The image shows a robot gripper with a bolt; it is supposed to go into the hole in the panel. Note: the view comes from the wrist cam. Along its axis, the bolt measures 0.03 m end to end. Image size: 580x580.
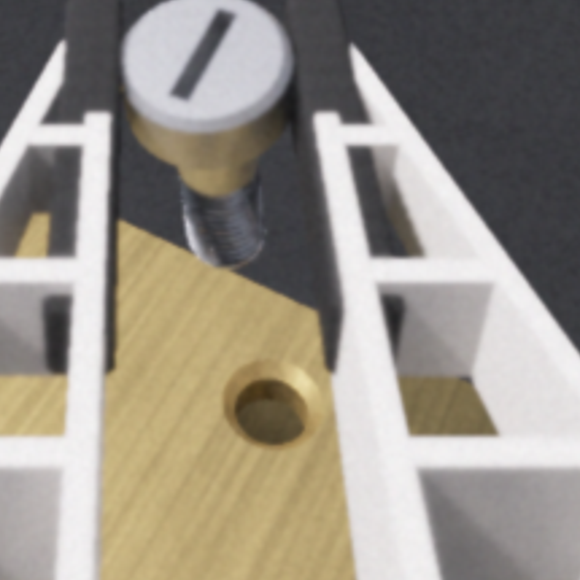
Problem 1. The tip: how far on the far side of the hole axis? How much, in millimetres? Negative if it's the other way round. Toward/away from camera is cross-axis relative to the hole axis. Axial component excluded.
-2.6

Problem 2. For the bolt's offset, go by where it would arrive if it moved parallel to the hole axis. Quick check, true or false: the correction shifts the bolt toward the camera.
False

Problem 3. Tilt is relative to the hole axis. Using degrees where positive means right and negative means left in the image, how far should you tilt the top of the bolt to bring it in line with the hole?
5.1°

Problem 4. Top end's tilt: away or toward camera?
toward
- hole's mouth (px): (272, 403)
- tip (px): (227, 236)
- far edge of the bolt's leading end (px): (229, 204)
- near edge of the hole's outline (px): (270, 437)
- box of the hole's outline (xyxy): [235, 370, 309, 437]

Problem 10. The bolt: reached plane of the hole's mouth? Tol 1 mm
no
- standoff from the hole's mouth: 31.6 mm
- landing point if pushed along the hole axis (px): (216, 416)
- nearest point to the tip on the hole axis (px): (289, 223)
